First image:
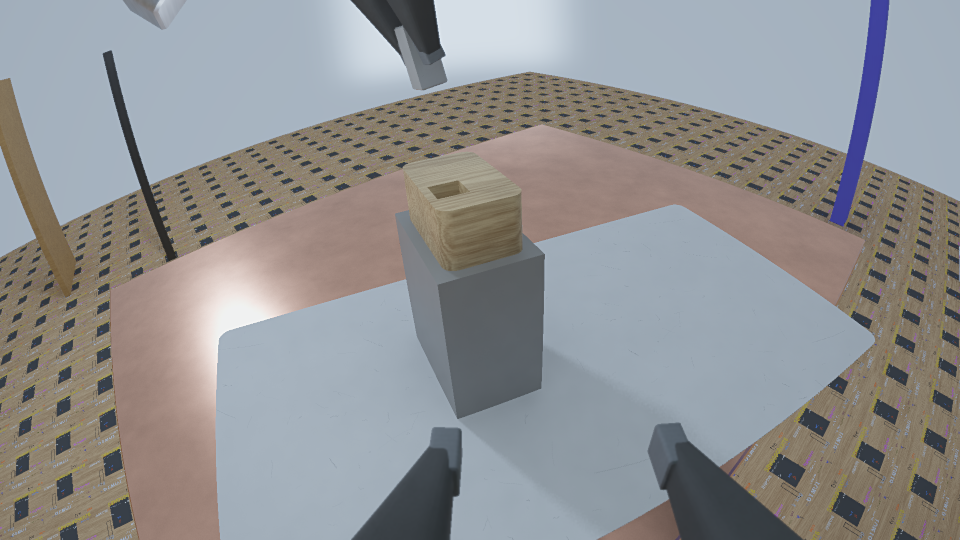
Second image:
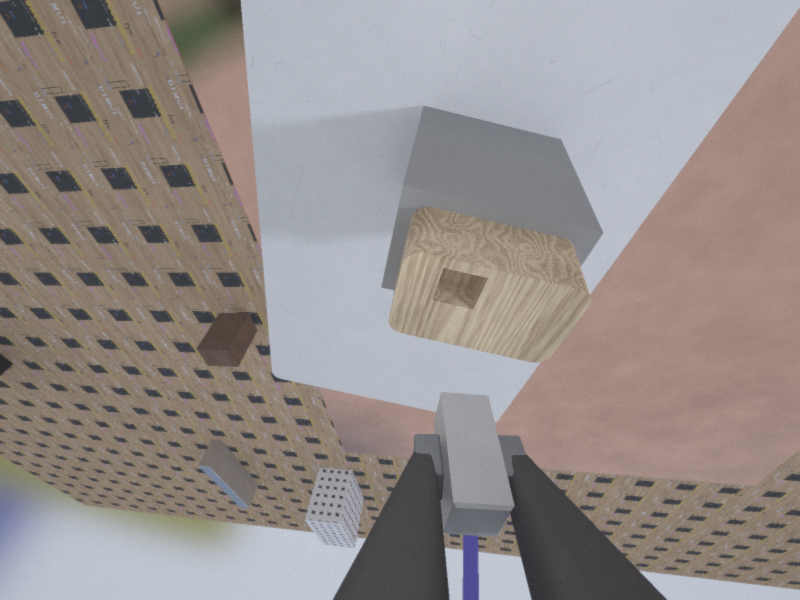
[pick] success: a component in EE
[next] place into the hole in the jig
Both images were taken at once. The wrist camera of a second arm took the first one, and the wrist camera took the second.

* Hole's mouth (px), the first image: (448, 189)
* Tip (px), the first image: (430, 86)
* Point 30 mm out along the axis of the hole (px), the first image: (443, 143)
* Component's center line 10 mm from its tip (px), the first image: (425, 69)
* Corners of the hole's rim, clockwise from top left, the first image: (427, 187), (458, 180), (470, 191), (437, 199)
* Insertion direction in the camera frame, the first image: [0.06, 0.83, 0.55]
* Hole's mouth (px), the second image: (459, 289)
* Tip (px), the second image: (459, 407)
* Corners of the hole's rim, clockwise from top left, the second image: (443, 267), (488, 278), (473, 309), (432, 300)
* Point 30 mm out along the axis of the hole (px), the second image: (457, 337)
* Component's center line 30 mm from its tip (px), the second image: (473, 493)
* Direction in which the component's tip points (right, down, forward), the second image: [0.01, -0.57, 0.82]
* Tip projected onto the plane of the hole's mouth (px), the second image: (461, 282)
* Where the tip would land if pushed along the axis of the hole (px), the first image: (441, 191)

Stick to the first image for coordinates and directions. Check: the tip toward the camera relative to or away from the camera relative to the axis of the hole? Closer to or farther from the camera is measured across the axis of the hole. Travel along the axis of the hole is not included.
Toward

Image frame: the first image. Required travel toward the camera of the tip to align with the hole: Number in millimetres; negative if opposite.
-1

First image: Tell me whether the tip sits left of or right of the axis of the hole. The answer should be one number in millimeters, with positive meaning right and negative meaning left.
-4

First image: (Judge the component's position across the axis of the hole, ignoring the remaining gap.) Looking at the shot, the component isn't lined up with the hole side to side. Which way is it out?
Left

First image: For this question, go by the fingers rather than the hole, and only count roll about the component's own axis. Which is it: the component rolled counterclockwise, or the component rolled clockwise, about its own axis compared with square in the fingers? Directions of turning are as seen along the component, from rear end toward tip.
Clockwise

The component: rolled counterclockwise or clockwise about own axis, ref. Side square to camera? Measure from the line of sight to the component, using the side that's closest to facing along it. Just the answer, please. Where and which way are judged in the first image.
Counterclockwise

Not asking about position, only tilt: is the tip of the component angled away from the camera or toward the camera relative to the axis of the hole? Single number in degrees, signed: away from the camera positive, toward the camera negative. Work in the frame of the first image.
-3

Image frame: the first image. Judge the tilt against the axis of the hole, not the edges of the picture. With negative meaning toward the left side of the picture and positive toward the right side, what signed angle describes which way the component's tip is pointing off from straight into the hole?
+11°

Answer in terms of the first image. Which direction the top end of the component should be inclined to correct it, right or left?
It should be inclined to the right.
